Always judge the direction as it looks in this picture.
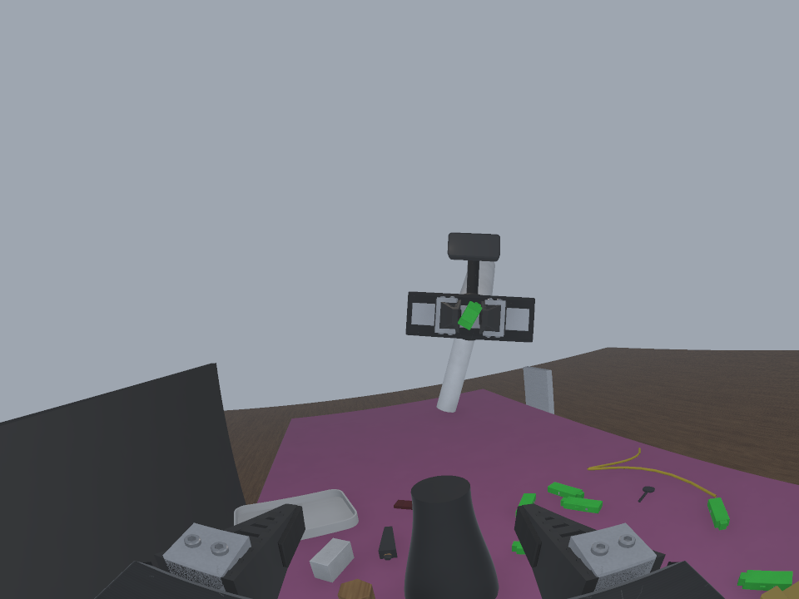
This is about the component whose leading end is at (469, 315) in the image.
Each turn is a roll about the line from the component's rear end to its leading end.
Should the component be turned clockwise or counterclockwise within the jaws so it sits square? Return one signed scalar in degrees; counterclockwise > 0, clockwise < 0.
26.7
